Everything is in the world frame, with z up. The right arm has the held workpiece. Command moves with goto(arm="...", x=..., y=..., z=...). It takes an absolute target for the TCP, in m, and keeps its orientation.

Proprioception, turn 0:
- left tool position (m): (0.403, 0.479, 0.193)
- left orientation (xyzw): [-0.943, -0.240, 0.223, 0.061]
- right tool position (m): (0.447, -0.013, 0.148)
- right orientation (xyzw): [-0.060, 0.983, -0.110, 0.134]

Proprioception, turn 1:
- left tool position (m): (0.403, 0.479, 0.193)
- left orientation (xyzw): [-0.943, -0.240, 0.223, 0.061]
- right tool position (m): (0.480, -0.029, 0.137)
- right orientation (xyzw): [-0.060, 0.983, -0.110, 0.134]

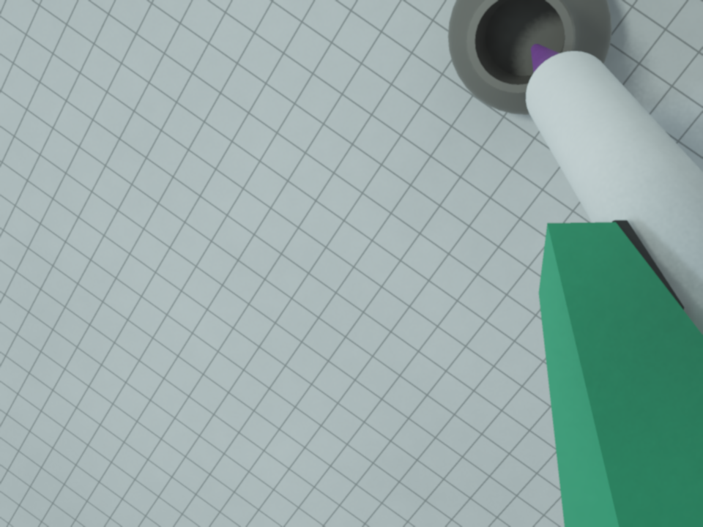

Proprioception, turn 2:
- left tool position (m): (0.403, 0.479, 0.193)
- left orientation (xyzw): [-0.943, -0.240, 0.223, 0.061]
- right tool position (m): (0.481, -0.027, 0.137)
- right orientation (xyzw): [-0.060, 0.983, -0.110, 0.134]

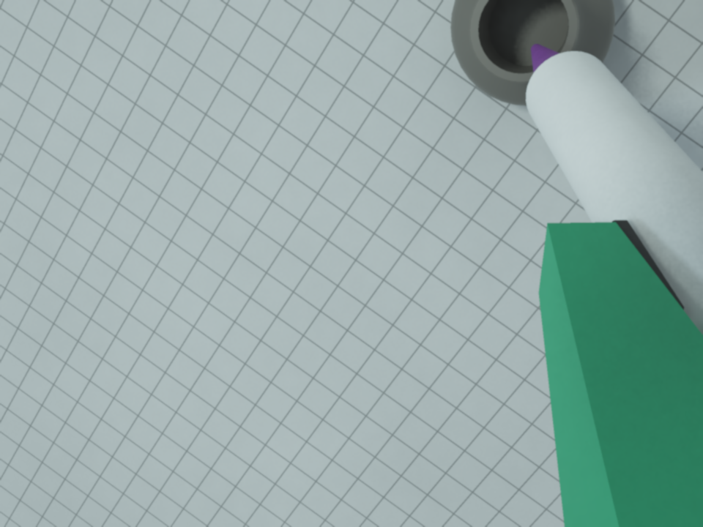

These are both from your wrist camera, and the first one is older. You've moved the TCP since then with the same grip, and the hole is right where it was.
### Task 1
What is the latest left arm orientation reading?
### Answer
[-0.943, -0.240, 0.223, 0.061]
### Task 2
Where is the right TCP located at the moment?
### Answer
(0.481, -0.027, 0.137)
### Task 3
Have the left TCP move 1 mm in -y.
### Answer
goto(arm="left", x=0.403, y=0.478, z=0.193)
